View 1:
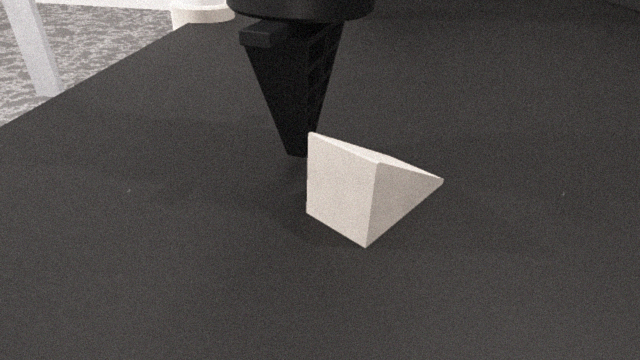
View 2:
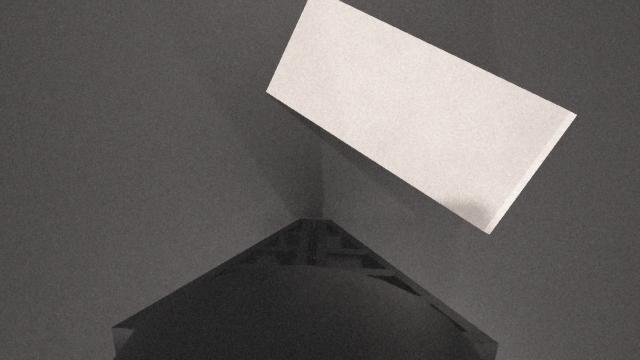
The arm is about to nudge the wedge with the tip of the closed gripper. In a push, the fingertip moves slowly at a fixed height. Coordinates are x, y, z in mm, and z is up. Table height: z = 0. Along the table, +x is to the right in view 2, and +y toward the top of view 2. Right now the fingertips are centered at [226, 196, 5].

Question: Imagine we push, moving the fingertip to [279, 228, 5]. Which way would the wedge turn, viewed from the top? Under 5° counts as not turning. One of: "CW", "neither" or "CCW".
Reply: CCW

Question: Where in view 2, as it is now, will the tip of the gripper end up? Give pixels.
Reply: [462, 150]

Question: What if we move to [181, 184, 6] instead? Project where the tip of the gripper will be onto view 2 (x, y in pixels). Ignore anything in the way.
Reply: [201, 257]
